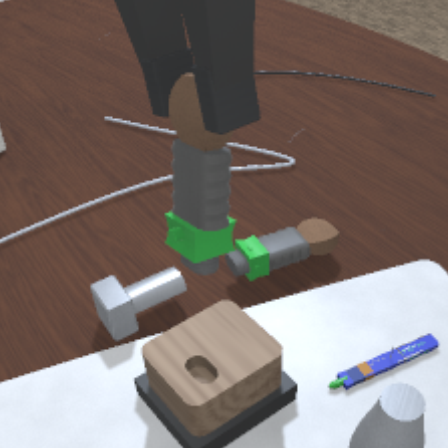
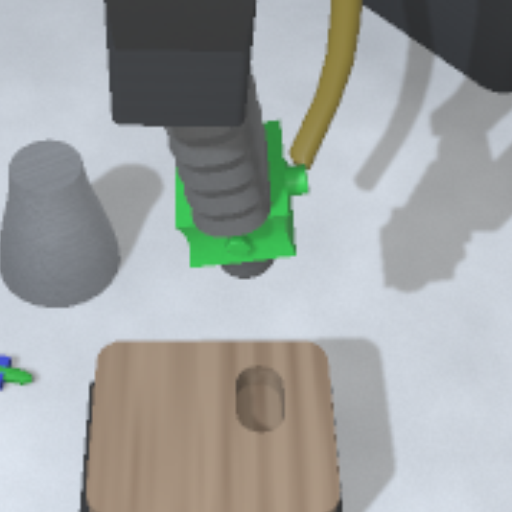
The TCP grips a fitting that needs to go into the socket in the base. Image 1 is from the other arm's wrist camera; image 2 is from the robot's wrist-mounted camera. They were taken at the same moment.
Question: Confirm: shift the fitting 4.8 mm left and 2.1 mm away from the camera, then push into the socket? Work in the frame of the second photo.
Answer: Not yet. That move goes the wrong way. Swing the fitting's top 9.9 degrees right and 7.7 degrees away from the camera, pivoting on its tip. Shift the fitting 4.8 mm right and 2.1 mm away from the camera. Then push it straight in.
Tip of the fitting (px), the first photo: (199, 264)
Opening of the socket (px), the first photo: (201, 369)
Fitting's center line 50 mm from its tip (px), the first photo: (201, 126)
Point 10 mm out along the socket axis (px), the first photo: (199, 353)
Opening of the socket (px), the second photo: (260, 398)
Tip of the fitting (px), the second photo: (247, 239)
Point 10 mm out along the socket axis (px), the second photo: (262, 372)
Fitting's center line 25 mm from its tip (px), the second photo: (222, 145)
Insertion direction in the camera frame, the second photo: [0.02, 0.78, 0.63]
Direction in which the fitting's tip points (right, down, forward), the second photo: [0.20, 0.69, 0.70]
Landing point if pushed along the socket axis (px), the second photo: (236, 405)
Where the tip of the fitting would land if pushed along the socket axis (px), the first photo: (209, 361)

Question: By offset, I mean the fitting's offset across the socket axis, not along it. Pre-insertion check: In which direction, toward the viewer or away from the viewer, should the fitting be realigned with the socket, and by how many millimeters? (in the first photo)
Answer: Toward the viewer, 3.9 mm

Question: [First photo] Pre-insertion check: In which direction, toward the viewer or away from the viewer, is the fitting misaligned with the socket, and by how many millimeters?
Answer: Away from the viewer, 3.9 mm
